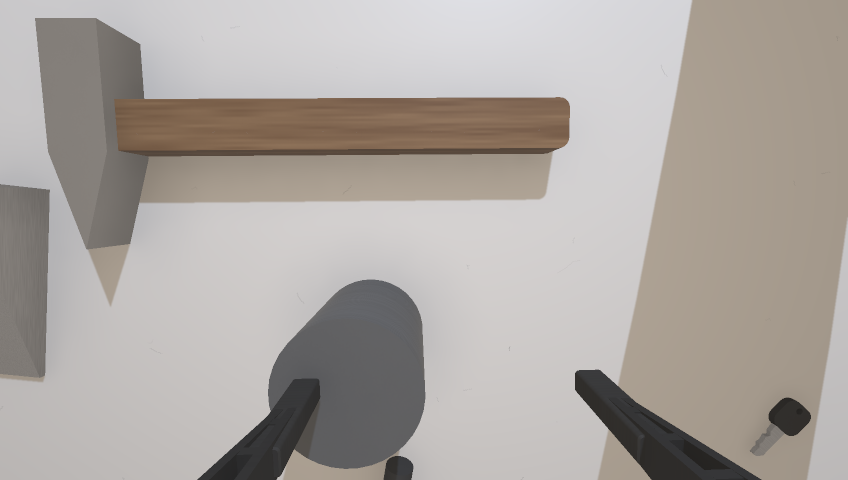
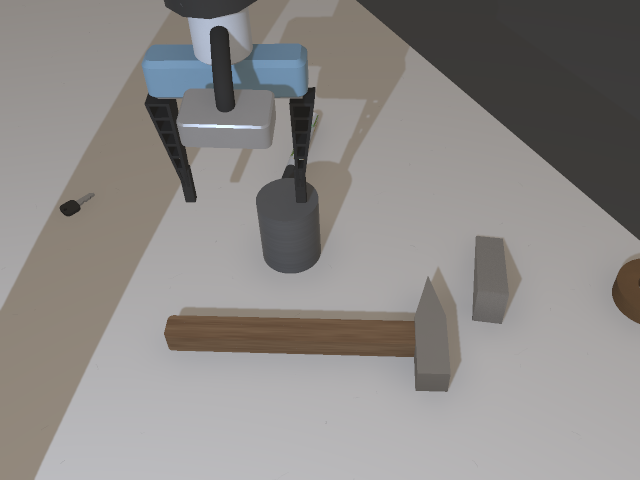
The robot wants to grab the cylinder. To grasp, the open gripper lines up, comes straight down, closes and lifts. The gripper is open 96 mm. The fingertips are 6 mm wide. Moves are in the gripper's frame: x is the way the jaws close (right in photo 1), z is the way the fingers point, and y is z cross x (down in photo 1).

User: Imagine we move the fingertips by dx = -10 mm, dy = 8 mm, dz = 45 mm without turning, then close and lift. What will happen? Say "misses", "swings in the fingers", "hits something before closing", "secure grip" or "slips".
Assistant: hits something before closing

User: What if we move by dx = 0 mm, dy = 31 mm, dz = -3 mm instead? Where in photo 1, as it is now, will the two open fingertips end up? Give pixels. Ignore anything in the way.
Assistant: (322, 472) and (576, 463)

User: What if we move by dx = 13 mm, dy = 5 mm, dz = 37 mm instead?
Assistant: (369, 359) and (569, 353)

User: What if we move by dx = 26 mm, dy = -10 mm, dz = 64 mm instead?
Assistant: (397, 311) and (572, 307)

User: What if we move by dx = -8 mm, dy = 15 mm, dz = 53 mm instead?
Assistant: (332, 367) and (515, 361)

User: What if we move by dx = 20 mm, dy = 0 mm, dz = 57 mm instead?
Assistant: (386, 334) and (566, 329)

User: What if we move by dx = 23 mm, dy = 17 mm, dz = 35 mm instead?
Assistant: (390, 385) and (590, 379)

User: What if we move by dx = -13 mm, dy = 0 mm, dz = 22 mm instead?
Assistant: (302, 365) and (523, 358)
